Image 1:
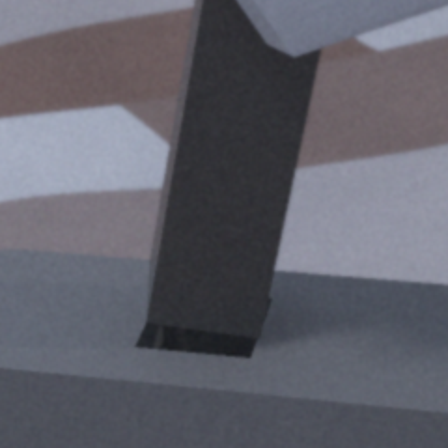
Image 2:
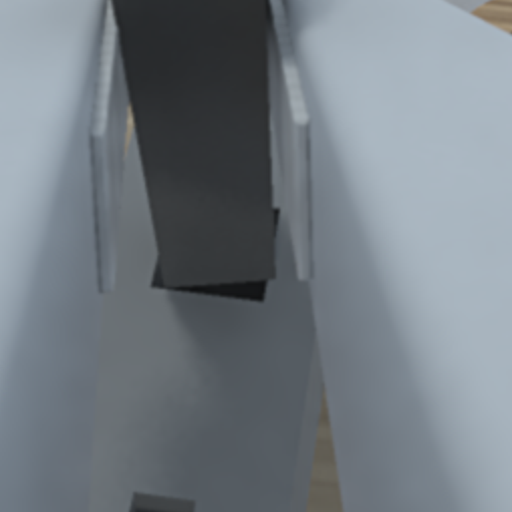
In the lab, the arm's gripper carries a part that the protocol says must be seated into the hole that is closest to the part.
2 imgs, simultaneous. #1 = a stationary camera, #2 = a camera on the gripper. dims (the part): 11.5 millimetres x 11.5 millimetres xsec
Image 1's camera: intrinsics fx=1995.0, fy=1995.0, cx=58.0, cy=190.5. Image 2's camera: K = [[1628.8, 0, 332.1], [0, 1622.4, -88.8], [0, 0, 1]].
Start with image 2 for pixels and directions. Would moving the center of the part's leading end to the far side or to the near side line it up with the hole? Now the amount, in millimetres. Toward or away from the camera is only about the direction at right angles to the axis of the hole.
near side, 0.1 mm
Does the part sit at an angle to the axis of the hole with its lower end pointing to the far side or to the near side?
far side
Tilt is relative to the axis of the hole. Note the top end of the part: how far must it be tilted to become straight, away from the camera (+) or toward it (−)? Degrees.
11°
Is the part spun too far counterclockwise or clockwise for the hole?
Counterclockwise
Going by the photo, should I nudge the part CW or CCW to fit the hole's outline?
Nudge it 12° CW.
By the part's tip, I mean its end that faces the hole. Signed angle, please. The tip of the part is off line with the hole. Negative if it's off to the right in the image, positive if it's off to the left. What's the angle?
-2°
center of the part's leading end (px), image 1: (202,302)
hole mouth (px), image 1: (204,322)
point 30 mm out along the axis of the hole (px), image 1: (194,54)
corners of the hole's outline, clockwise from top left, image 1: (161,288), (272,298), (250,358), (134,347)
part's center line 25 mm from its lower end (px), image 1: (243,88)
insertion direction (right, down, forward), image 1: [0.07, 0.89, 0.46]
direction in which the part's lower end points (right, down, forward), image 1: [-0.12, 0.85, 0.51]
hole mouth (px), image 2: (216,246)
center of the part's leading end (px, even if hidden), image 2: (218,233)
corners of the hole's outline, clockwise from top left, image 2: (172,194), (280,208), (263,302), (150,287)
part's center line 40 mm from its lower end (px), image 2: (197,44)
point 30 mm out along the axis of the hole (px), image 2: (215,63)
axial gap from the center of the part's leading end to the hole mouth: 2.3 mm
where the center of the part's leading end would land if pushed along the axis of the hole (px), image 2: (218,245)
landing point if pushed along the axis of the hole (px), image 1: (203,321)
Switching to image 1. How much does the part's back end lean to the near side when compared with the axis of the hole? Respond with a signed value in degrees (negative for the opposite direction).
+3
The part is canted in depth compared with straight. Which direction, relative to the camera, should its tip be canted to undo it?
Toward the camera
